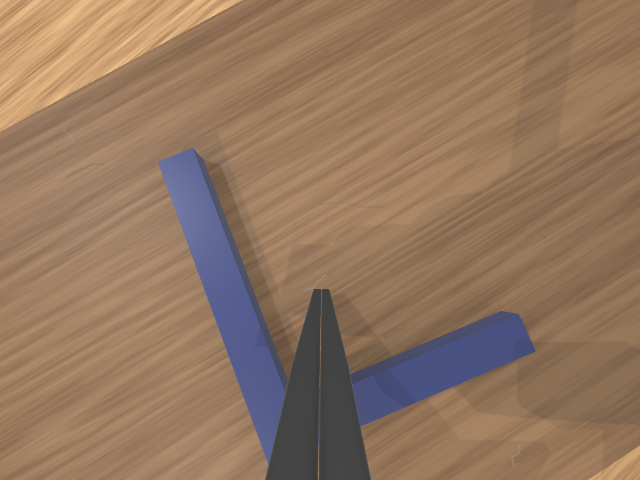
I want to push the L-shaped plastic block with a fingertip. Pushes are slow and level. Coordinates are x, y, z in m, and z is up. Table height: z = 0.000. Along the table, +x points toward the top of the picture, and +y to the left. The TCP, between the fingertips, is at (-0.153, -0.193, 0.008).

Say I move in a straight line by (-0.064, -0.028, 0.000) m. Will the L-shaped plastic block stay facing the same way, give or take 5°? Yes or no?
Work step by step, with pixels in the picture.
The push goes from (321, 297) to (395, 468).
In the picture, it goes mostly down.
The center of mass is at (308, 330).
The push's line passes right of the center of mass.
Pushing down, right of the center of mass, turns it clockwise.
Answer: No
